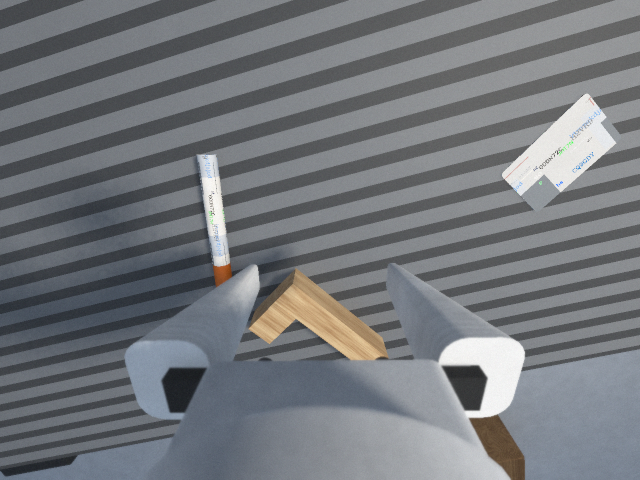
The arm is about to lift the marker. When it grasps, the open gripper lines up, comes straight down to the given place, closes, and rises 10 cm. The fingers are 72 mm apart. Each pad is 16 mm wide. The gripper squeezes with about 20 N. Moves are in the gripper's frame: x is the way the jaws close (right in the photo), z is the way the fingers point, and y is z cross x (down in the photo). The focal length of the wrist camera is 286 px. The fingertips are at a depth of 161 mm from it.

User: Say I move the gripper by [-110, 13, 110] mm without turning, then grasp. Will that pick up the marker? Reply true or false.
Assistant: true

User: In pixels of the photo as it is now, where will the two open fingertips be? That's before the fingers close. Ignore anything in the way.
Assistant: [167, 236] and [243, 236]

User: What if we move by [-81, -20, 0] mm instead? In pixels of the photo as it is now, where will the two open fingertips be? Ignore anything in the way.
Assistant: [106, 246] and [238, 244]

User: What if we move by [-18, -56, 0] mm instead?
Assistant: [212, 176] and [357, 174]

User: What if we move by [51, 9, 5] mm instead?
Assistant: [348, 286] and [470, 285]

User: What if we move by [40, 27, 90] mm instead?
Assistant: [327, 257] and [408, 256]

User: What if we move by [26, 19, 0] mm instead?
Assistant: [305, 305] and [428, 304]

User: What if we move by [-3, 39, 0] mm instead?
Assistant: [259, 334] and [377, 333]

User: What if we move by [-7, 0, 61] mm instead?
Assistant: [265, 240] and [359, 239]

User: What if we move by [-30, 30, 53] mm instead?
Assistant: [237, 280] and [330, 279]
